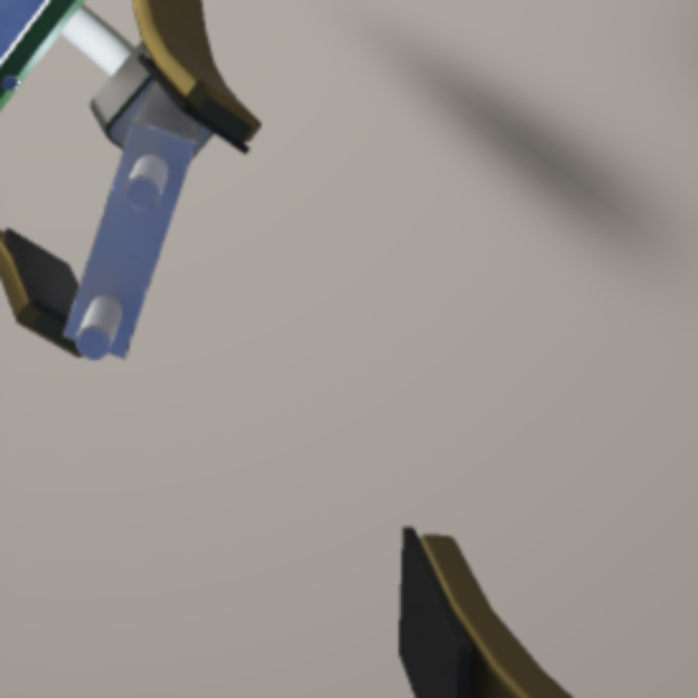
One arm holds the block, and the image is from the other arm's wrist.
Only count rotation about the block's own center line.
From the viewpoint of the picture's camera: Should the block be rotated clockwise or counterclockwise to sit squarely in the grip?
clockwise
